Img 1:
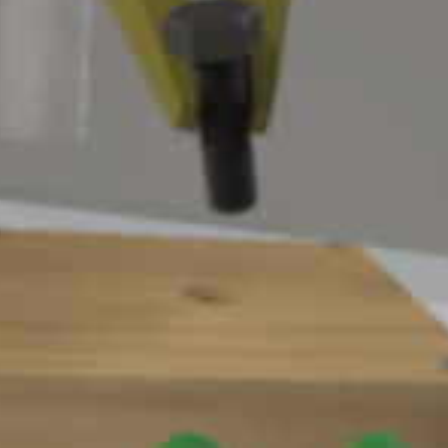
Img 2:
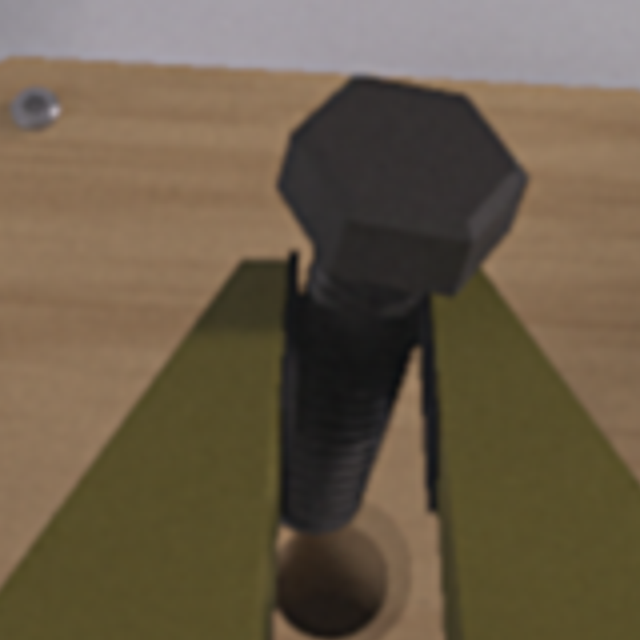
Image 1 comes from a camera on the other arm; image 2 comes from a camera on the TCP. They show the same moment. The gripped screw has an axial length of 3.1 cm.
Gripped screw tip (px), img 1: [233, 203]
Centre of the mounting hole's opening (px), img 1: [217, 294]
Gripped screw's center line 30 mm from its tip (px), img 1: [211, 17]
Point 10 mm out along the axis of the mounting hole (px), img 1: [221, 232]
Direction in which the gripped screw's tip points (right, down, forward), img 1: [0.08, 0.86, 0.50]
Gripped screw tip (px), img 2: [305, 487]
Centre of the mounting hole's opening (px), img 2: [329, 572]
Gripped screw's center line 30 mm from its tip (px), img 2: [409, 158]
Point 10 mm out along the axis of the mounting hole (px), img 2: [327, 520]
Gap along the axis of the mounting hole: 14.7 mm
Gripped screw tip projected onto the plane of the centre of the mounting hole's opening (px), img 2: [309, 565]
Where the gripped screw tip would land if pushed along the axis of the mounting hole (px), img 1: [227, 295]
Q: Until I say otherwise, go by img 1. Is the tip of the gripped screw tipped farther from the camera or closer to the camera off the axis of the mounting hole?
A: Farther
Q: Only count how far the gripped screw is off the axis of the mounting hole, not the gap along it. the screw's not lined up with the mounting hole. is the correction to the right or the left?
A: to the left
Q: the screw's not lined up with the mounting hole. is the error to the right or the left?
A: to the right
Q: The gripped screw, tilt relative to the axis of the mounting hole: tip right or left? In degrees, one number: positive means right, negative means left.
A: 9
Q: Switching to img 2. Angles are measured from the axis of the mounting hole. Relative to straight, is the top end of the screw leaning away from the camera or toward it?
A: It leans 16 degrees away from the camera.
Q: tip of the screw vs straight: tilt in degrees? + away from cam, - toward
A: -16°
